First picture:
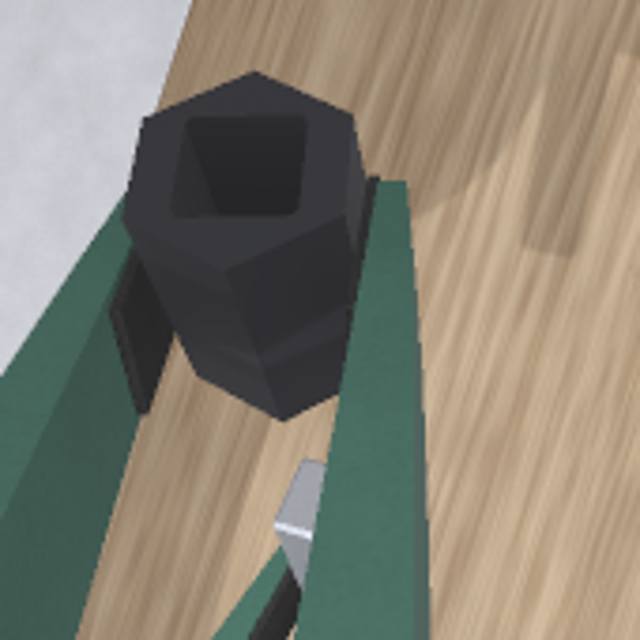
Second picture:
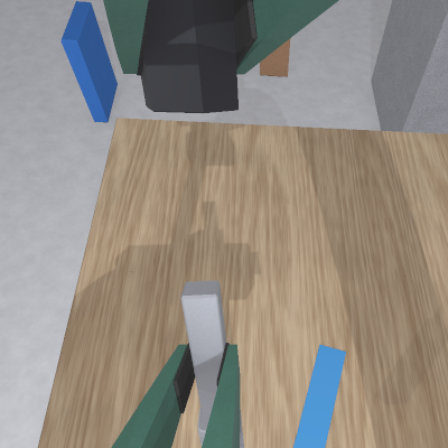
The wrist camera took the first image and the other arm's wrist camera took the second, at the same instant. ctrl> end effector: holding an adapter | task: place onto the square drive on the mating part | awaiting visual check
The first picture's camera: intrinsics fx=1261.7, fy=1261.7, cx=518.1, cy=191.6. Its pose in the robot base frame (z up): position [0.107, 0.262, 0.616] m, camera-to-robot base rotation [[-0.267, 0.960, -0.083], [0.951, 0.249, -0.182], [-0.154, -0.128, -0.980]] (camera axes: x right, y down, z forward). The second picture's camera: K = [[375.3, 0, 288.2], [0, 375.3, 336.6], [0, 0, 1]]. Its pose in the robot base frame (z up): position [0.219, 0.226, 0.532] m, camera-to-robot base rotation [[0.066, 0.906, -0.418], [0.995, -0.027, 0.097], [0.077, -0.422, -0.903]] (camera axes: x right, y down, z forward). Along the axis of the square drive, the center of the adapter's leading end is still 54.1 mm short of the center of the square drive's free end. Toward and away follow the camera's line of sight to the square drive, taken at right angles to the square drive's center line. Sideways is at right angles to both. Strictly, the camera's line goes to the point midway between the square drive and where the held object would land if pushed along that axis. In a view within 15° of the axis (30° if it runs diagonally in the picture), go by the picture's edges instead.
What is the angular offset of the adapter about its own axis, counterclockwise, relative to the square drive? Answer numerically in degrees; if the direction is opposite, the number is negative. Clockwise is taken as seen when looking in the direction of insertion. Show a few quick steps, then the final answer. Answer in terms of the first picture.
Across its leading end, its midline runs from [203, 330] to [383, 327]
Matched to the square drive, that would run from [211, 306] to [377, 351]
So it's rolled about 18° counterclockwise
Answer: 18

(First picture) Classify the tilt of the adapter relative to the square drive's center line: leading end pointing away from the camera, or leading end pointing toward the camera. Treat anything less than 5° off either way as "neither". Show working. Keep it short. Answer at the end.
Leading end at [293, 328]
30 mm back along its center line: [247, 186]
If it were straight, that would be at [247, 179]
The difference has a component of 7.5 px toward the camera
At about 7.19 px/mm, that's 7.5 / 7.19 = 1.0 mm
Its tail end leans asin(1.0 / 30) = 2° that way, so its leading end points away from the camera
Answer: neither

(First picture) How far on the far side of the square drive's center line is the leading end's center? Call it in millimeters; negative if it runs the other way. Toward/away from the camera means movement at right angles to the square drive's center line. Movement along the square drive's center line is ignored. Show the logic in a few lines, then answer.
The first picture: leading end at [293, 328], square drive at [322, 499]
The second picture: leading end at [192, 108], square drive at [200, 287]
Let g be the gap along the axis, d the offset away from the first picture's camera, and s the offset to the right in the first picture
s ≈ 3.5 mm
In the first picture it looks 20.9 mm out along the axis: 0.44 g + 0.9 d - 0.02 s = 20.9
In the second picture it looks 48.3 mm out along the axis: 0.9 g + 0.37 d + 0.22 s = 48.3
Solving: g = 54.1 mm, d = -3.2 mm
Answer: -3.2

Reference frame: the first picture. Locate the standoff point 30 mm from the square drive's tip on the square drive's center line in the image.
[291, 409]

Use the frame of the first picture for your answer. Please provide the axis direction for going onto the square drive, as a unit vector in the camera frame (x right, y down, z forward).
[0.02, 0.62, 0.79]

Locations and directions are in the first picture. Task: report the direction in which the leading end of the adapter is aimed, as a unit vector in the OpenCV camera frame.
[0.02, 0.59, 0.81]

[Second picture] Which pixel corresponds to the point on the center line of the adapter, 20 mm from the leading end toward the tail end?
[181, 12]

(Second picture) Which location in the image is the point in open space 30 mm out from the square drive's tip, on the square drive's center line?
[187, 200]

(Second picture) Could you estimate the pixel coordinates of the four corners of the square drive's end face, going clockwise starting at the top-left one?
[186, 281], [217, 280], [215, 294], [182, 295]

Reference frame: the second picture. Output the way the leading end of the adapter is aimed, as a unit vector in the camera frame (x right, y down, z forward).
[-0.02, 0.81, 0.58]

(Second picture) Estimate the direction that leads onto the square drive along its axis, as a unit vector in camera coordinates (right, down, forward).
[0.00, 0.83, 0.56]

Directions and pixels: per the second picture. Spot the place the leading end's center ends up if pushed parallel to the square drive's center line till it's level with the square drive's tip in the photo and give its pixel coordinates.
[214, 287]

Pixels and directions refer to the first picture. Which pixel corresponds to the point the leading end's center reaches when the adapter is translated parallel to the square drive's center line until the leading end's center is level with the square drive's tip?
[349, 509]
